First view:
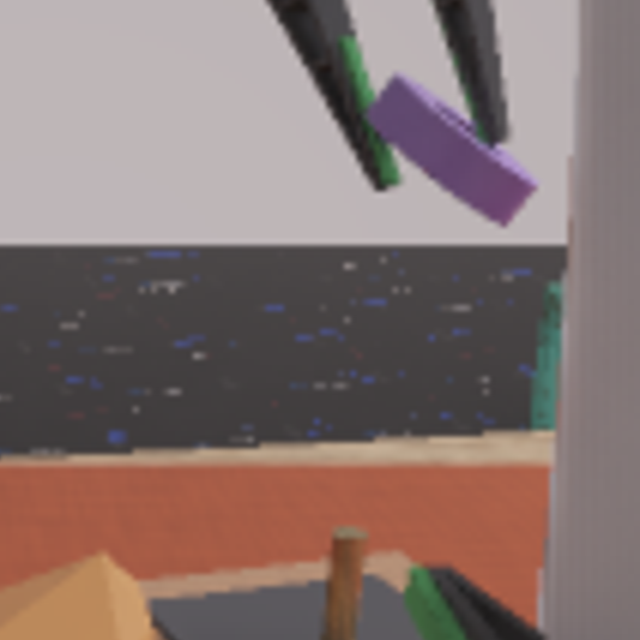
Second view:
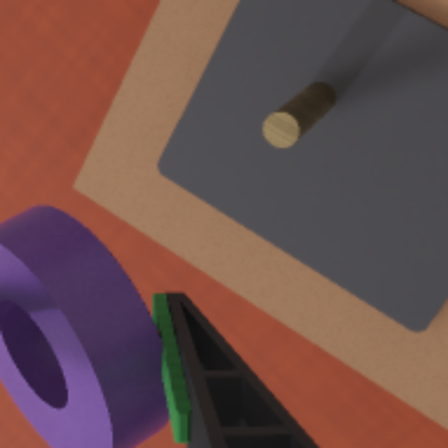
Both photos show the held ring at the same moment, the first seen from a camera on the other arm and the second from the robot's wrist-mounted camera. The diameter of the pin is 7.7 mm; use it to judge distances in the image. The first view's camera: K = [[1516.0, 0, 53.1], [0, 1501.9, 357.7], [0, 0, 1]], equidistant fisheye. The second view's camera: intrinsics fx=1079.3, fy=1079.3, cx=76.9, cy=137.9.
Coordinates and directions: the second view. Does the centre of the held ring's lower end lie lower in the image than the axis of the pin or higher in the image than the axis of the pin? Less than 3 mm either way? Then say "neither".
Lower
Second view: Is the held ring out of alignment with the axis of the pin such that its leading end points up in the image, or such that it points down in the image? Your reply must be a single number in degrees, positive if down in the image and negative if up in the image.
-16
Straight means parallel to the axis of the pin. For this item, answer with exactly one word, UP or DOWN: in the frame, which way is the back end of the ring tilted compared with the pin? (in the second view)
DOWN
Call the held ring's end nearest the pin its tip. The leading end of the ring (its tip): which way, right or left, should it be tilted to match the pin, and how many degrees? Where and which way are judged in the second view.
Left, 29°
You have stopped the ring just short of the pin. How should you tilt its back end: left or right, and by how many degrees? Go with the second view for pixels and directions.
Right, 29°
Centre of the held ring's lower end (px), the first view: [435, 169]
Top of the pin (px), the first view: [349, 533]
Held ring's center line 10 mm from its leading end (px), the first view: [465, 131]
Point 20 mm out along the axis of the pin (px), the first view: [358, 446]
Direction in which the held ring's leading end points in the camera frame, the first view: [-0.56, 0.75, 0.36]
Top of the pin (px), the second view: [281, 130]
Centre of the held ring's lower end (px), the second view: [91, 318]
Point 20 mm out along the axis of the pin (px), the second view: [252, 153]
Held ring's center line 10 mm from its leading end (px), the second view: [37, 351]
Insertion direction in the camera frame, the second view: [0.44, -0.23, 0.87]
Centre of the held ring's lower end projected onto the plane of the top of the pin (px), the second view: [251, 176]
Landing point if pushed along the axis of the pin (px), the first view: [400, 528]
